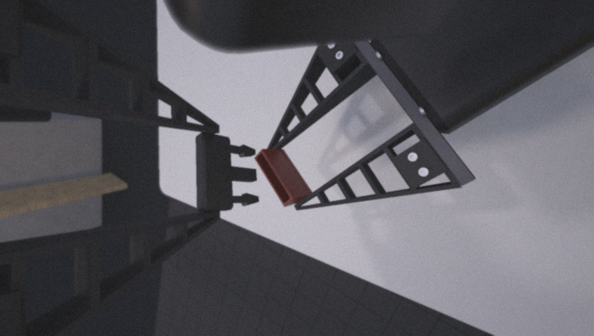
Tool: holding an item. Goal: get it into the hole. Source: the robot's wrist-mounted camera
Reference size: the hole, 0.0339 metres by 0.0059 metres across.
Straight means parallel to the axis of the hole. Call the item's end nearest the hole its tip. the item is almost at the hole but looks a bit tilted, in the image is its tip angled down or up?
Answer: its tip is angled down.
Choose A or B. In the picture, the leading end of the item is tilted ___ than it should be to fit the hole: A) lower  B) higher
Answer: A
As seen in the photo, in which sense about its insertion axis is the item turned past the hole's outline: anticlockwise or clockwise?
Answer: clockwise
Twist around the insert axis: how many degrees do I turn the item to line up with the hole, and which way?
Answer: 25°, counterclockwise
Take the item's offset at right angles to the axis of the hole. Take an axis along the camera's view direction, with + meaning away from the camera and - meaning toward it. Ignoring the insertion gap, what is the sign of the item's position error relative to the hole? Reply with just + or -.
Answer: +
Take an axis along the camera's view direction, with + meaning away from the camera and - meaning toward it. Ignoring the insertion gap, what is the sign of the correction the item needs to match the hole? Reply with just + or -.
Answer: -
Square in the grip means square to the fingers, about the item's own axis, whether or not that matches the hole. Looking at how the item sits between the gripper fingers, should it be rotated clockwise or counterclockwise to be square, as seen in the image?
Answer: Clockwise
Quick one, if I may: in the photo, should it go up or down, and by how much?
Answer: Down, 2 mm
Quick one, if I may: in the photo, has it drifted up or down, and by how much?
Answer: Up, 2 mm
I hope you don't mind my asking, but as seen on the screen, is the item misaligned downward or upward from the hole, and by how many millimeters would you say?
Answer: Upward, 2 mm
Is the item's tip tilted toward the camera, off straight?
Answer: Yes.
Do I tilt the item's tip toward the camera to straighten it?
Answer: No.
